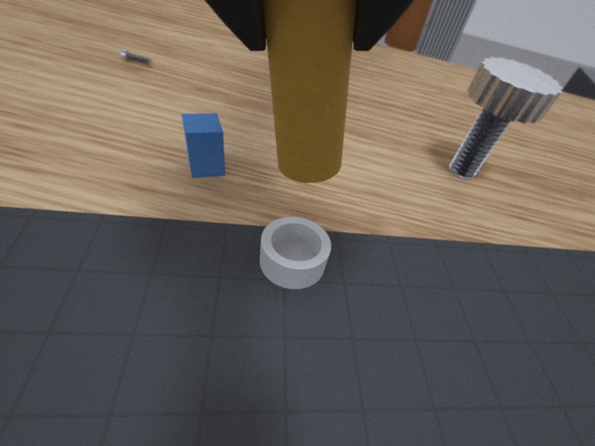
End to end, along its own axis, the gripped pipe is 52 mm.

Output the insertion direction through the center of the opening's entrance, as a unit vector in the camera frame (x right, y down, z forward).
[-0.16, 0.60, 0.78]
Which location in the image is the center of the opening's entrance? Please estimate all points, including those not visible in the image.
[296, 241]
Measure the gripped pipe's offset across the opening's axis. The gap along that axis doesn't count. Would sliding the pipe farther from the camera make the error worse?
Yes
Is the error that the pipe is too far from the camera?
Yes
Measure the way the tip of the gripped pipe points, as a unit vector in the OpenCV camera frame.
[0.00, 0.60, 0.80]
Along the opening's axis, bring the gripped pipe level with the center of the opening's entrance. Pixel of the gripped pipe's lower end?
[295, 239]
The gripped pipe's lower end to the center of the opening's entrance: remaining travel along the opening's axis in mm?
41.4 mm
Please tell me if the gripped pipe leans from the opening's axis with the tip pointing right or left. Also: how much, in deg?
right, 9°
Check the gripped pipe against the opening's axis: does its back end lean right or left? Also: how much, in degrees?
left, 9°
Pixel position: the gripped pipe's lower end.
[309, 162]
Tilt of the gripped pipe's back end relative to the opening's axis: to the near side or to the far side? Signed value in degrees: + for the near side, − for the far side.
+2
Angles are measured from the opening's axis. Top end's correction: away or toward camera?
away
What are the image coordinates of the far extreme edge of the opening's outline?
[299, 223]
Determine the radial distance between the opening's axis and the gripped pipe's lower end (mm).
1.5 mm
